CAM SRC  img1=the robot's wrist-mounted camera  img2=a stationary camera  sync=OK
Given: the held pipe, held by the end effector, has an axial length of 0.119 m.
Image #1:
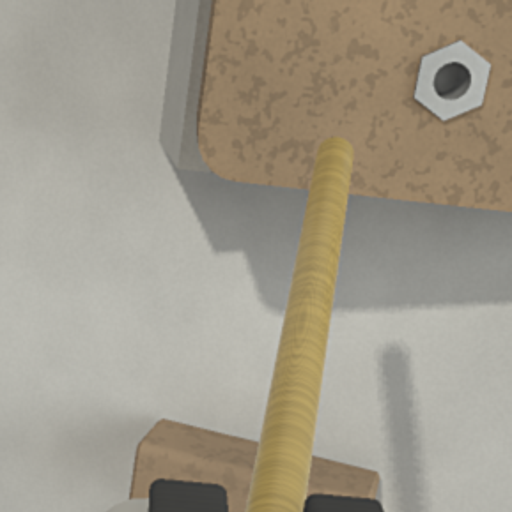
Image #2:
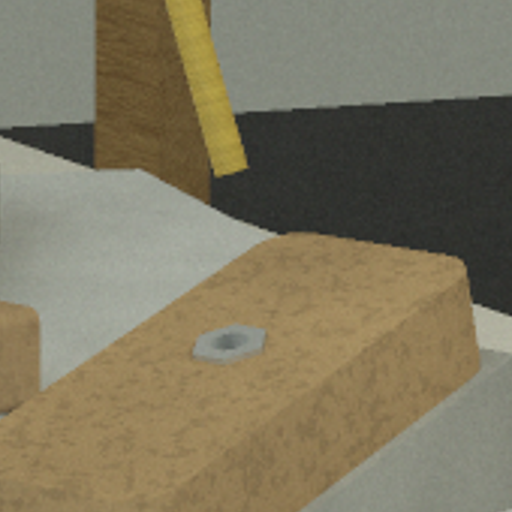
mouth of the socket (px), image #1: (452, 81)
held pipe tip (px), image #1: (335, 154)
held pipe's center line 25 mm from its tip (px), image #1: (323, 221)
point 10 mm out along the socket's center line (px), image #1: (465, 88)
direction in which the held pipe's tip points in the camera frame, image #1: [0.24, -0.58, 0.78]
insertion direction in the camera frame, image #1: [0.07, -0.39, 0.92]
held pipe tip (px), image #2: (231, 171)
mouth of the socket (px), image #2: (229, 341)
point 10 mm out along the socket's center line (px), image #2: (219, 289)
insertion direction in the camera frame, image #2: [0.13, 0.84, 0.52]
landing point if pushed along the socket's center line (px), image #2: (252, 280)
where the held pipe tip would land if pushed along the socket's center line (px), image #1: (320, 133)
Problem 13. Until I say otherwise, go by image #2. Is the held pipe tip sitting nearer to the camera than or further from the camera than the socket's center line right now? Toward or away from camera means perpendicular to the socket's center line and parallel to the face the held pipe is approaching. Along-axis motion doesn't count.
further
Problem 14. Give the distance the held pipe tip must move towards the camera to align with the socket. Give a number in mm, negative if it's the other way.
+23.8
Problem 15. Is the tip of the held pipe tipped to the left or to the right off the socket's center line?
right
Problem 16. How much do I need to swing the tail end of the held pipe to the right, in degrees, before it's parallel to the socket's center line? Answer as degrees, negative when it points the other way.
+5
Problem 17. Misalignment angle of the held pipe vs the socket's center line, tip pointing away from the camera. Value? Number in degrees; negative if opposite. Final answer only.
-16
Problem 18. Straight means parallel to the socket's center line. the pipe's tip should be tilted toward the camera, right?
no
